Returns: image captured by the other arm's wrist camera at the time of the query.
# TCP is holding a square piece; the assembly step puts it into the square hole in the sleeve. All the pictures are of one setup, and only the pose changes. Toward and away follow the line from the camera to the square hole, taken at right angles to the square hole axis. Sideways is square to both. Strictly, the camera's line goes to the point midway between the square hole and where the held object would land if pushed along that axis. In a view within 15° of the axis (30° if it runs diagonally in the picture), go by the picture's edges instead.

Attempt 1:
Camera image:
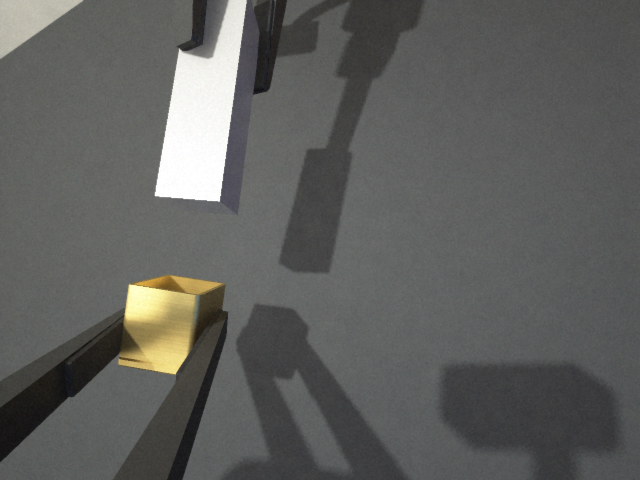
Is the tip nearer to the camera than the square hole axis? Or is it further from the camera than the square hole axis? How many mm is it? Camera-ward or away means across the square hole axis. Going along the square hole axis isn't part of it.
nearer, 1 mm

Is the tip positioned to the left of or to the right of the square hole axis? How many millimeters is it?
right, 2 mm
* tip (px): [200, 206]
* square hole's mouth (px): [182, 283]
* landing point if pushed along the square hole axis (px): [189, 284]

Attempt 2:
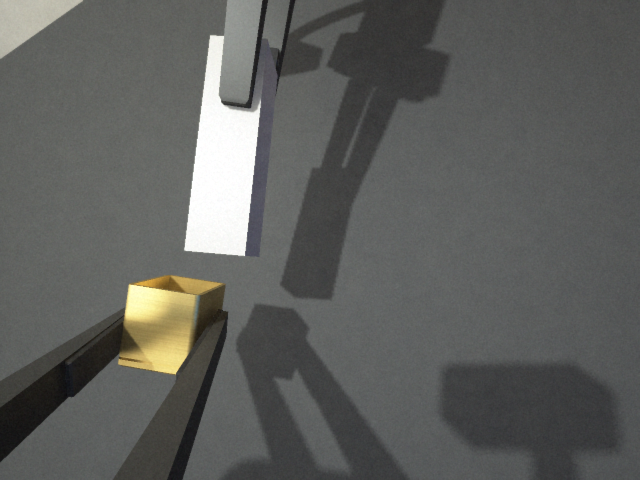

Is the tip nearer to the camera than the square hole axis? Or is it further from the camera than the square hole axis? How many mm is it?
further, 1 mm

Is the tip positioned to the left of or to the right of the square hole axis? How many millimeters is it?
right, 14 mm
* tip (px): [225, 254]
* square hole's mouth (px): [182, 283]
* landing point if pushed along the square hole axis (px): [220, 286]

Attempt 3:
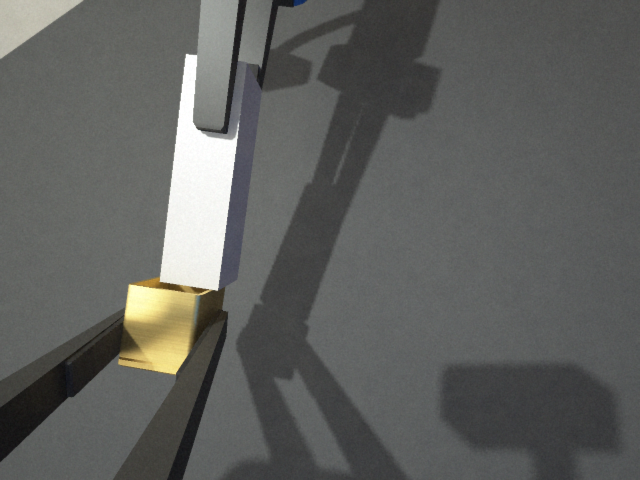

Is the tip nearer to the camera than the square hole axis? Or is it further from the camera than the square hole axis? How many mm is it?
further, 6 mm

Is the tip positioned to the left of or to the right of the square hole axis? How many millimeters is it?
right, 7 mm
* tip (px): [202, 280]
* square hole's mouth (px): [182, 283]
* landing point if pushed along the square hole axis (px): [201, 282]

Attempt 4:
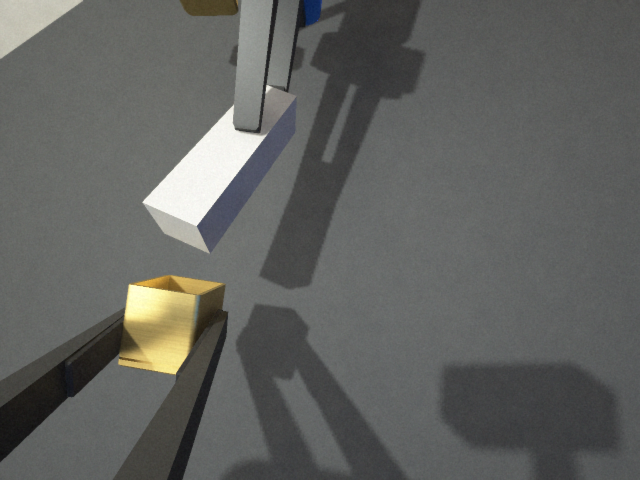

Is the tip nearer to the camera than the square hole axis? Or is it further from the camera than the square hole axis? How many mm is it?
further, 4 mm

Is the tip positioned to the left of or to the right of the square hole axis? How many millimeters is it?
left, 4 mm
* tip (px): [178, 230]
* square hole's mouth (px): [182, 283]
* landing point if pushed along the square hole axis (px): [171, 280]

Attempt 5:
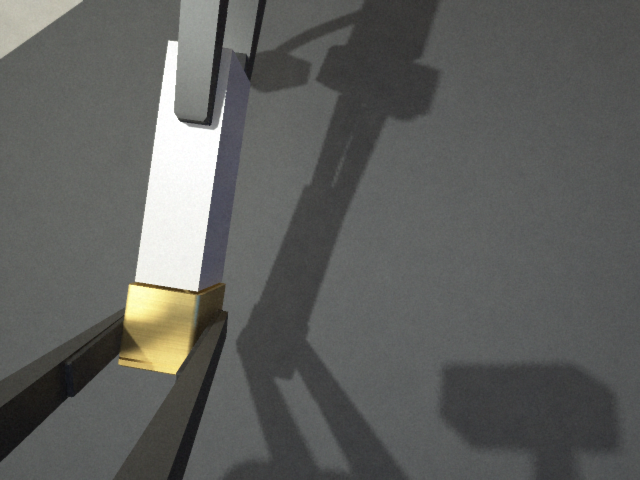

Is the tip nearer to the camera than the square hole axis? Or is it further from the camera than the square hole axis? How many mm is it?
0 mm

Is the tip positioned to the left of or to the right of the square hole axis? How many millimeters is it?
0 mm
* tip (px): [182, 281]
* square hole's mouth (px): [182, 283]
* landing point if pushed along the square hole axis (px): [182, 283]

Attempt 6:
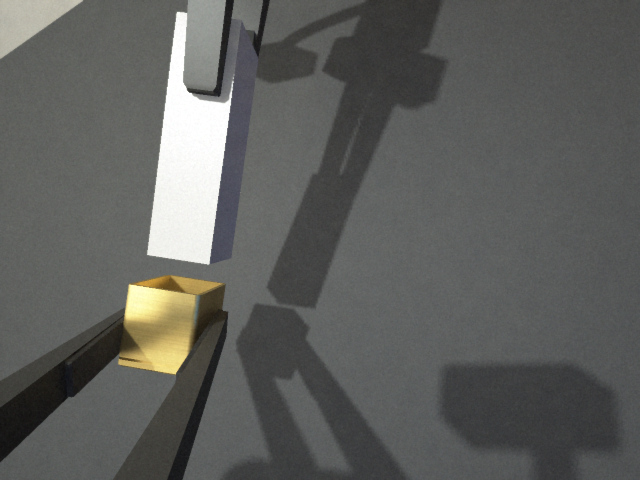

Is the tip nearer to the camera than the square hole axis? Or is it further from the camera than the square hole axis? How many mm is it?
further, 1 mm

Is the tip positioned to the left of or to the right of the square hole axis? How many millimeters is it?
right, 2 mm
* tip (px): [193, 256]
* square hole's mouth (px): [182, 283]
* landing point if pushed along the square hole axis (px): [189, 283]

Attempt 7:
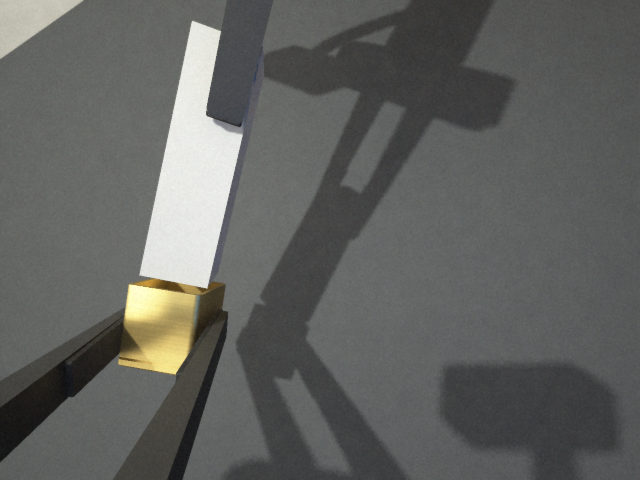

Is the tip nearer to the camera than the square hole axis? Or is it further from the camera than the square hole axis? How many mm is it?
0 mm

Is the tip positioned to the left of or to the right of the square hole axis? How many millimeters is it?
0 mm
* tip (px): [183, 273]
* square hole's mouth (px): [182, 283]
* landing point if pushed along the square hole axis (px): [181, 283]
